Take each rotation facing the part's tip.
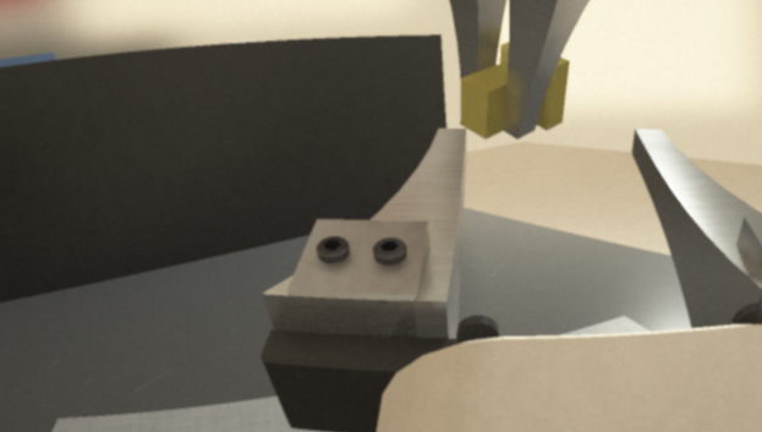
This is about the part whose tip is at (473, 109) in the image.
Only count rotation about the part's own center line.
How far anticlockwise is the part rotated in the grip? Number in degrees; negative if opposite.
3
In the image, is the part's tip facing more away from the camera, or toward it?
Toward
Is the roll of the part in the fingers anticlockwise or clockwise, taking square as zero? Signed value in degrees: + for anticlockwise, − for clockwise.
3
